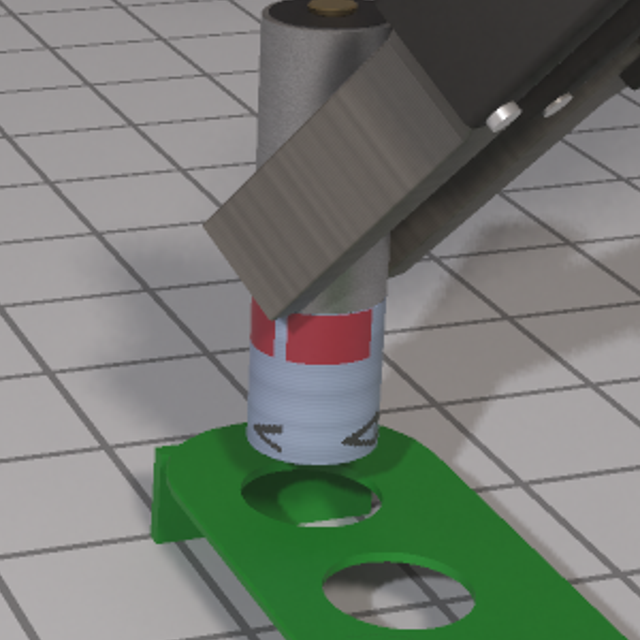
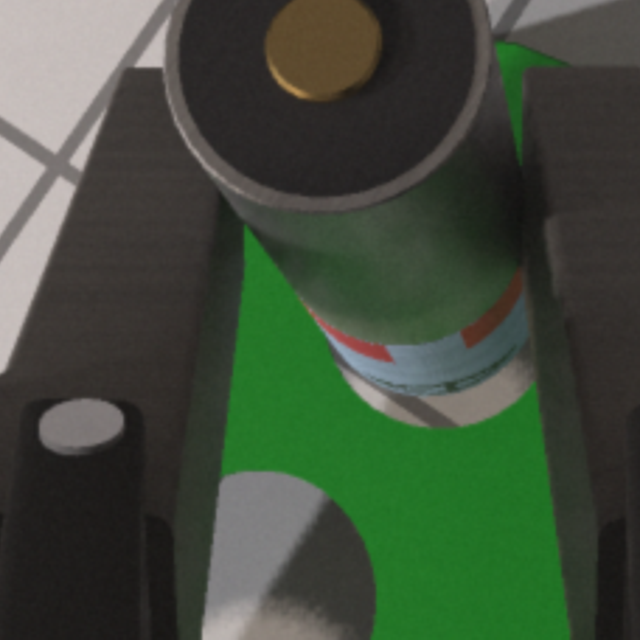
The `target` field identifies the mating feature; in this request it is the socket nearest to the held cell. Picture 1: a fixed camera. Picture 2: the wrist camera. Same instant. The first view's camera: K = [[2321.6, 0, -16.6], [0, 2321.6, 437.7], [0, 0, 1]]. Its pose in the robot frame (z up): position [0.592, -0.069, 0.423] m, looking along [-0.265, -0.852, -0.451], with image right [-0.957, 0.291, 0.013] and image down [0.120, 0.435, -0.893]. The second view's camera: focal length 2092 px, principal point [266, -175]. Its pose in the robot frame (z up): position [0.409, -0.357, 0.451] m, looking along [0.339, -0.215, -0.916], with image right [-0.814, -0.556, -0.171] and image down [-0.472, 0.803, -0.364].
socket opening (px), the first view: [311, 493]
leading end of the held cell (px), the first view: [312, 439]
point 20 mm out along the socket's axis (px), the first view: [320, 382]
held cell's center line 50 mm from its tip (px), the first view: [326, 140]
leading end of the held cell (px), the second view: [428, 281]
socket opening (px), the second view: [439, 305]
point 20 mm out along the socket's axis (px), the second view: [417, 270]
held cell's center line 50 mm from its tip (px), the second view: [363, 135]
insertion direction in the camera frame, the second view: [0.17, 0.36, 0.92]
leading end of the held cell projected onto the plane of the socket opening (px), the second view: [438, 298]
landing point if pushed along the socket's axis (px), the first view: [307, 491]

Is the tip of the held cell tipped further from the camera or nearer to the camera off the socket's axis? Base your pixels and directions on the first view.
nearer

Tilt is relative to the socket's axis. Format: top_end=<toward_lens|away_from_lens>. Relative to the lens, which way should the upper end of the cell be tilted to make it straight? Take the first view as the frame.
top_end=toward_lens

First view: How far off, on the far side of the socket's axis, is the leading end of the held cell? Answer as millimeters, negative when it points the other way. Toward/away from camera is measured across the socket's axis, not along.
0

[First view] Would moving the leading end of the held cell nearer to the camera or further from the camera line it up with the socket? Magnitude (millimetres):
0 mm
